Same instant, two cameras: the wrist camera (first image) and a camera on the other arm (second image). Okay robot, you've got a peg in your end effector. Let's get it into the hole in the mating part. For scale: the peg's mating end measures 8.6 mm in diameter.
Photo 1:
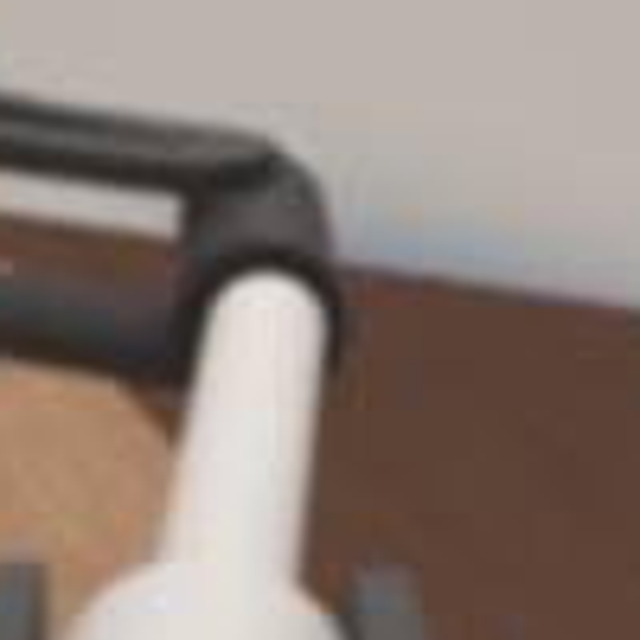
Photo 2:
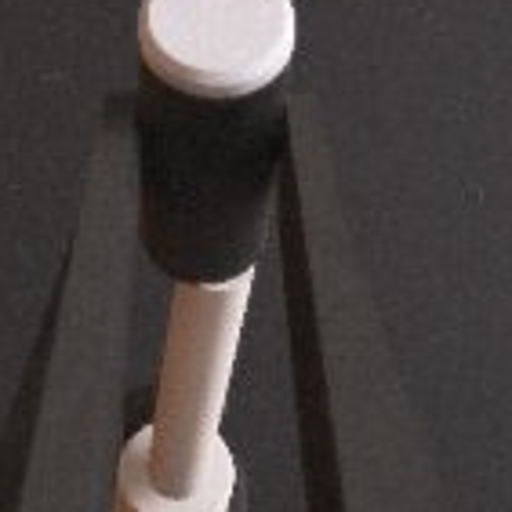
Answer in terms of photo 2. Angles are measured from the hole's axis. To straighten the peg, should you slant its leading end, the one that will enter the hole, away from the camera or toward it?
toward
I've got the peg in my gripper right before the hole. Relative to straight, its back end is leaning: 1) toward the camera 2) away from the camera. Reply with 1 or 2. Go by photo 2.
1
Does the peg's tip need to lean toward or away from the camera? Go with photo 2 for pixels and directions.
It needs to lean toward the camera.
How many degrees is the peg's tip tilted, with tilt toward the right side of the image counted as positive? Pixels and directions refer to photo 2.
4°
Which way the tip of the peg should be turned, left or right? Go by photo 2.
It should be turned to the left.
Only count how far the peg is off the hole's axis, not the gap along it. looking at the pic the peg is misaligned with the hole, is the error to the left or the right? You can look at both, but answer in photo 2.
to the right
